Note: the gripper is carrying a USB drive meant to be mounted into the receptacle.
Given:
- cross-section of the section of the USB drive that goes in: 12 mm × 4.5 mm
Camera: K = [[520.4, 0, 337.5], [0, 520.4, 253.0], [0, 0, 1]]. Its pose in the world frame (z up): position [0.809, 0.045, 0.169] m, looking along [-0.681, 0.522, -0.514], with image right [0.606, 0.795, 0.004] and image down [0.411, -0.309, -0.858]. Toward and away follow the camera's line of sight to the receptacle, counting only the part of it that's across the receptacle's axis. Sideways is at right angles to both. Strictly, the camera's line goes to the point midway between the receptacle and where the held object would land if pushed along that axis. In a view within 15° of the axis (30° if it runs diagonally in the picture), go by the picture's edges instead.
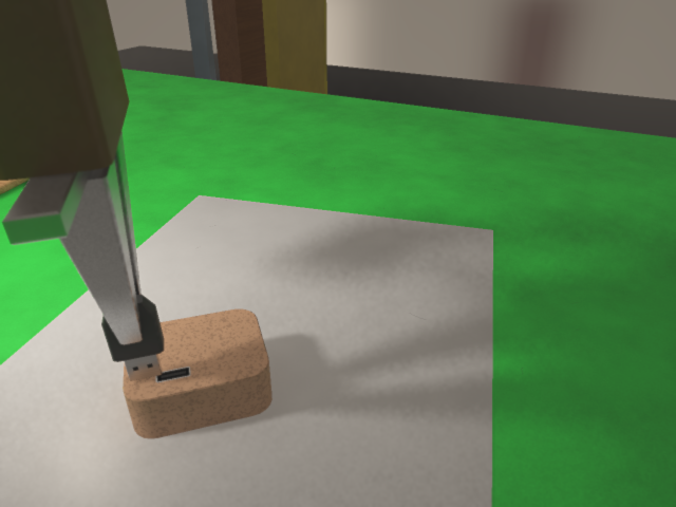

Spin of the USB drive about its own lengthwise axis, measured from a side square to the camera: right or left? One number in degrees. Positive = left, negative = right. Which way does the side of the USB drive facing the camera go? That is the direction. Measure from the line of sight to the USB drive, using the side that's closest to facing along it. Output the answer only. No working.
+11

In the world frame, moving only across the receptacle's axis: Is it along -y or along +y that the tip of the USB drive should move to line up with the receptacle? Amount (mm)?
+y, 9 mm

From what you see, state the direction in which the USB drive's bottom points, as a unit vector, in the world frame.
[0.05, 0.01, -1.00]

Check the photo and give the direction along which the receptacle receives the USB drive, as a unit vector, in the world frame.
[0.00, 0.00, -1.00]

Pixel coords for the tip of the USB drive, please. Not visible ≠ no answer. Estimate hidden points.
(146, 374)

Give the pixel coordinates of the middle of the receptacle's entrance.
(173, 374)

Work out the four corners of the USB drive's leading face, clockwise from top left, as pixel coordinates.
(130, 374), (162, 367), (162, 375), (129, 381)

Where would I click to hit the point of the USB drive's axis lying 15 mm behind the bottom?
(137, 344)

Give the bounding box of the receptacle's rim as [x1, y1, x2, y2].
[157, 367, 189, 382]

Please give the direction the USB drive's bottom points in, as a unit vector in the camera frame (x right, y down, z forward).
[0.04, 0.87, 0.49]

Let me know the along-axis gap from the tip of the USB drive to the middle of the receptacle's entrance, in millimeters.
1 mm

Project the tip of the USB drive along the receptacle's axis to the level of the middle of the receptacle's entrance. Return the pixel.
(146, 377)

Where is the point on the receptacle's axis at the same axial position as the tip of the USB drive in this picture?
(172, 372)

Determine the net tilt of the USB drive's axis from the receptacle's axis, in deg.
3 degrees
